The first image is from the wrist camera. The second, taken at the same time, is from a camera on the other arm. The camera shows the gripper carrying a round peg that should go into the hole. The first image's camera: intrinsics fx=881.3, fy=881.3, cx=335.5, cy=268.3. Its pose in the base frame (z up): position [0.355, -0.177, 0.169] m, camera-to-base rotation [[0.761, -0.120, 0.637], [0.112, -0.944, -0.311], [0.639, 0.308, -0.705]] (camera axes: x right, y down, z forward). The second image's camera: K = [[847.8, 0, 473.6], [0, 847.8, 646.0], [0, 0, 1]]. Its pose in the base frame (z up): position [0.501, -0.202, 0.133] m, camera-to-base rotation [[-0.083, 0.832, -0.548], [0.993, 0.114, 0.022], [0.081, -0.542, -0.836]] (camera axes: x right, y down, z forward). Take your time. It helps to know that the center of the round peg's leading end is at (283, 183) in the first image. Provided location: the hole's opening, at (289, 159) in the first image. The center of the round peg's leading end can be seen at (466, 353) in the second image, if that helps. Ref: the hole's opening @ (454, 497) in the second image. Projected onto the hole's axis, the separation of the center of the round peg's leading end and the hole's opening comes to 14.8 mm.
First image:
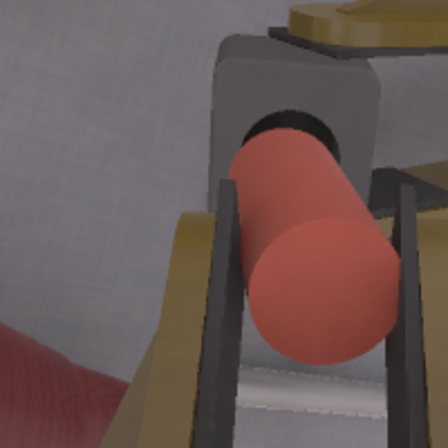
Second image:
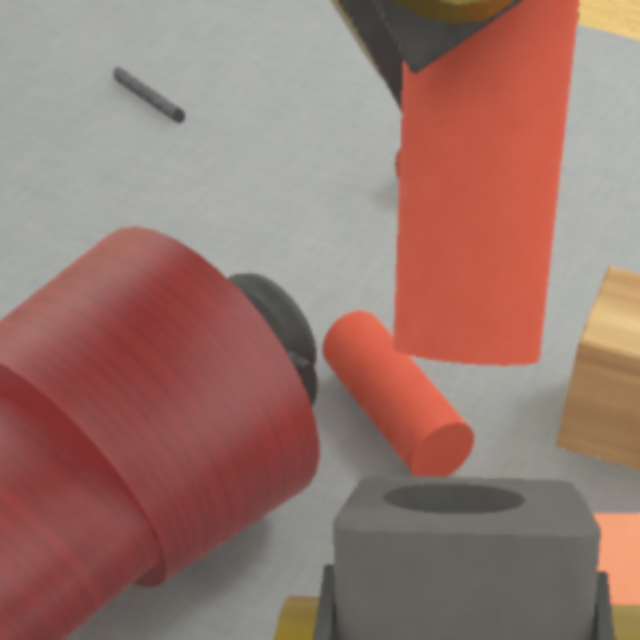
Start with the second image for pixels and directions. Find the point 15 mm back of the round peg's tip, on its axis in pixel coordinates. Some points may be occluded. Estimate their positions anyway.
(478, 189)
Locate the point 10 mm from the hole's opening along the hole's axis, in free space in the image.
(456, 402)
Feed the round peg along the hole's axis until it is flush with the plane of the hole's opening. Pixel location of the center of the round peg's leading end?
(463, 495)
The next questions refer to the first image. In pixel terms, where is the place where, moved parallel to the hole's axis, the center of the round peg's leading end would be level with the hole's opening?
(280, 152)
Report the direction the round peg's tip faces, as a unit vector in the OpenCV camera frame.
[-0.16, -0.36, 0.92]
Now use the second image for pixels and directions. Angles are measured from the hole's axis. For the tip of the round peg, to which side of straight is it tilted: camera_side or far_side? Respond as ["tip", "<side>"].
["tip", "far_side"]
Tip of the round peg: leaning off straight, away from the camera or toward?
Away
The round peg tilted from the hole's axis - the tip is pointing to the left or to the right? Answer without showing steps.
Left
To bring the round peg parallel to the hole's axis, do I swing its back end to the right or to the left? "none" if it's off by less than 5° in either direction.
none
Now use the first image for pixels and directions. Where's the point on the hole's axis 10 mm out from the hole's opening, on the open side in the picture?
(292, 180)
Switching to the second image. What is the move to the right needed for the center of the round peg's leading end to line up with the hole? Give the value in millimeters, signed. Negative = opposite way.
-1
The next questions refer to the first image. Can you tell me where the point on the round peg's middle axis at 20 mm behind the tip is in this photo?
(301, 229)
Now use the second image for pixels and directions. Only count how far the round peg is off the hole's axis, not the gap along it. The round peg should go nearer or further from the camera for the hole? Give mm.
Nearer, 1 mm.
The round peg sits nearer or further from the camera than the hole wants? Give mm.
Further, 1 mm.
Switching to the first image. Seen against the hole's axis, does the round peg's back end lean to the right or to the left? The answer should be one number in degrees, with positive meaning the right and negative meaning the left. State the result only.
4.8
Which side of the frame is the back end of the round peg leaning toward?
Right
